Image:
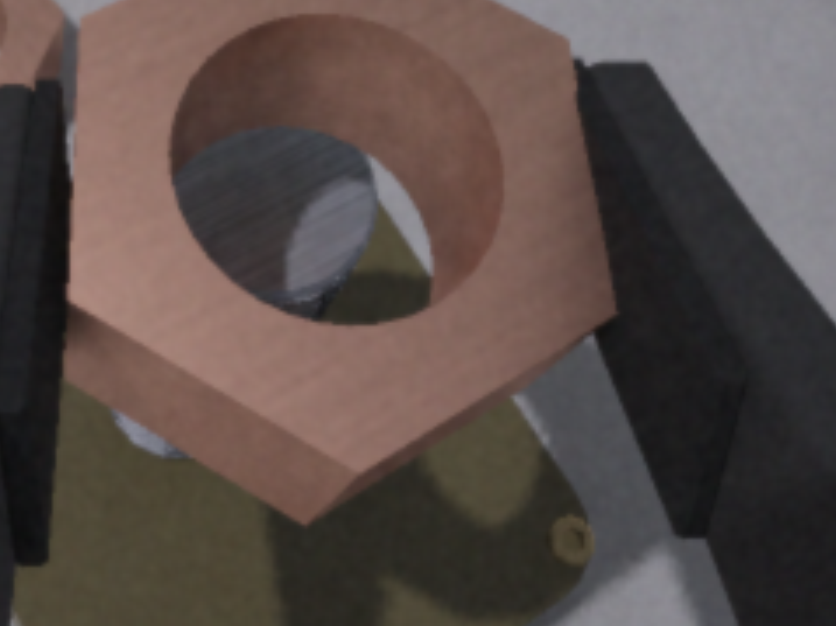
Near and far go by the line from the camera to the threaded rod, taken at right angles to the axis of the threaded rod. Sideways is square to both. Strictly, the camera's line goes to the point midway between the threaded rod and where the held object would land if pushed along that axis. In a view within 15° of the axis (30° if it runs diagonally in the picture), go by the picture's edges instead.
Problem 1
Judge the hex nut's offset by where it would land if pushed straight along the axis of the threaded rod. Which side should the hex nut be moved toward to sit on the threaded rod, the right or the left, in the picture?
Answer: left

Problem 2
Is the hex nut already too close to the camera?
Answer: Yes

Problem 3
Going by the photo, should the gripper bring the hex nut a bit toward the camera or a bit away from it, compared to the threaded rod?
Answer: A bit away from the camera, 11 mm.
